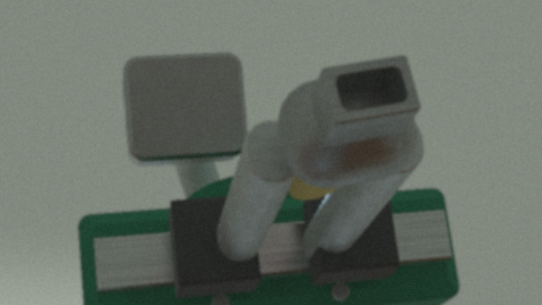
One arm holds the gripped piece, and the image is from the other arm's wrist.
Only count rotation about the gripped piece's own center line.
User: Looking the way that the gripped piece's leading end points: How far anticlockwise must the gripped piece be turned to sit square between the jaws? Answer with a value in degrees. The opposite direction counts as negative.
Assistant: +6
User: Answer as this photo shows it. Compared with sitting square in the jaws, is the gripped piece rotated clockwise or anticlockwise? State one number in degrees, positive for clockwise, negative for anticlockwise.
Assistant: -6
